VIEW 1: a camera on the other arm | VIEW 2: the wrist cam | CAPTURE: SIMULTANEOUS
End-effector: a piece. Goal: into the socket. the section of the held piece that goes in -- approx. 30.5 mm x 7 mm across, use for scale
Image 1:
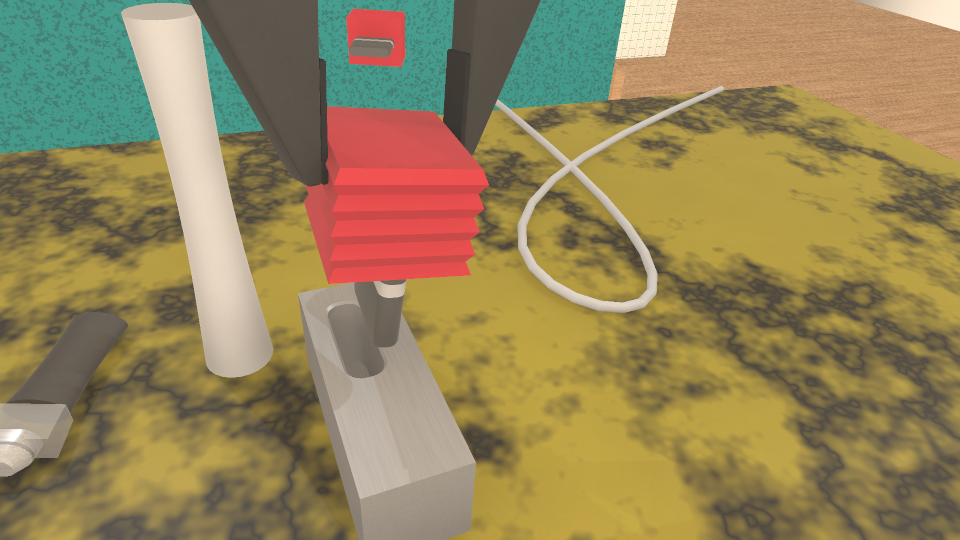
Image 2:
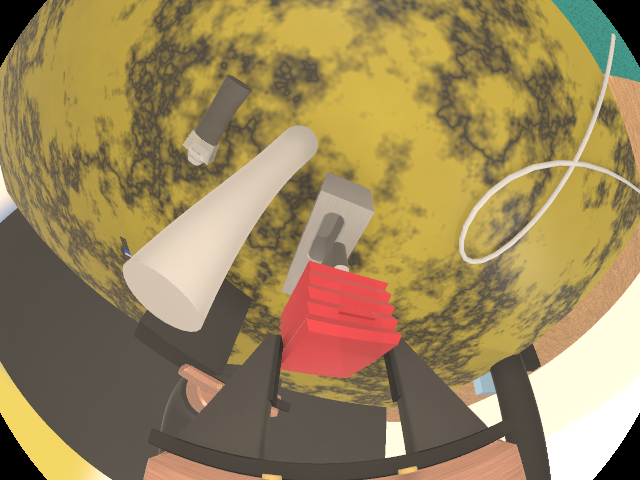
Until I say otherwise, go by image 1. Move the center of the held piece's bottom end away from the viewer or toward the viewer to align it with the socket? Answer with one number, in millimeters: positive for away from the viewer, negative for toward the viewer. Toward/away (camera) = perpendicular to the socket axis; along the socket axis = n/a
4

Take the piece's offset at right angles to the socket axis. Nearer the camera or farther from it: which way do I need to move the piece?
Farther from it.

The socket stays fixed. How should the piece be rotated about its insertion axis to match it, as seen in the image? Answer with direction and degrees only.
counterclockwise 2 degrees

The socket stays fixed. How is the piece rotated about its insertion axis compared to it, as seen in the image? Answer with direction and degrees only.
clockwise 2 degrees

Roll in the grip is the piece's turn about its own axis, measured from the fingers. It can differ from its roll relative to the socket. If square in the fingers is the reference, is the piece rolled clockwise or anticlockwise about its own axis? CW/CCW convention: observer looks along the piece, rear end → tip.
clockwise

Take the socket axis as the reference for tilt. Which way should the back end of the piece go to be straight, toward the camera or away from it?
Toward the camera, by 2°.

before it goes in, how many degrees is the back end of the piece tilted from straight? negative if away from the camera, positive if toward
-2°
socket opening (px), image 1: (354, 336)
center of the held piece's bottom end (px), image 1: (374, 315)
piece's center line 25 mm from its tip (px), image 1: (382, 241)
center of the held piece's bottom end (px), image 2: (328, 262)
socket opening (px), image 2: (325, 239)
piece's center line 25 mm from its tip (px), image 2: (330, 299)
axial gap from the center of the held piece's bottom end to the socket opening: 11 mm
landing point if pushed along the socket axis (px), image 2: (330, 249)
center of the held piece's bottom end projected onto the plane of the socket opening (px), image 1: (376, 343)
